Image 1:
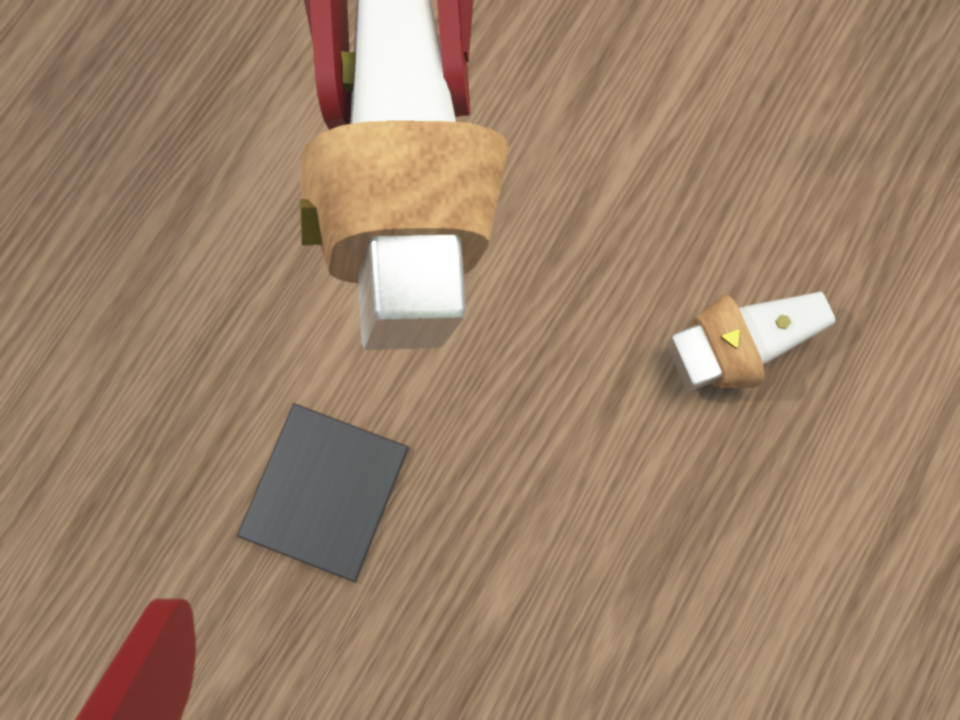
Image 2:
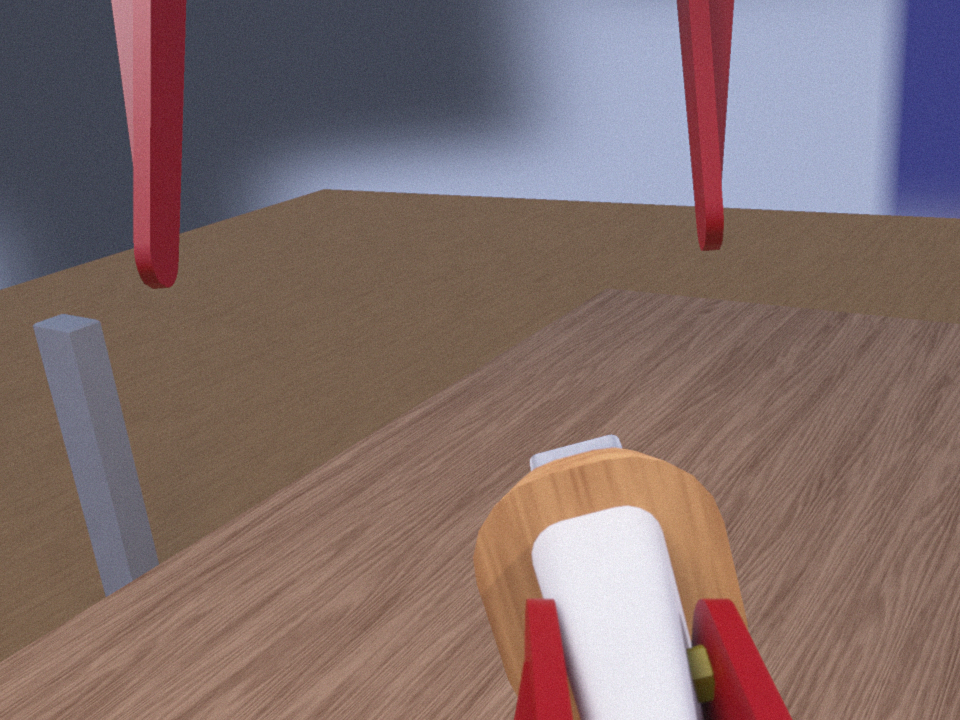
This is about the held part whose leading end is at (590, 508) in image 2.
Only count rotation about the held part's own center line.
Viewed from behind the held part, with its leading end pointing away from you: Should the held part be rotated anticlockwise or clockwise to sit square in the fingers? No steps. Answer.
clockwise

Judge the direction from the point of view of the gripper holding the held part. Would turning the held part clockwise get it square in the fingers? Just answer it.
yes

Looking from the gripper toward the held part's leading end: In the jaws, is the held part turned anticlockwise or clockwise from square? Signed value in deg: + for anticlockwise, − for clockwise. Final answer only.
16
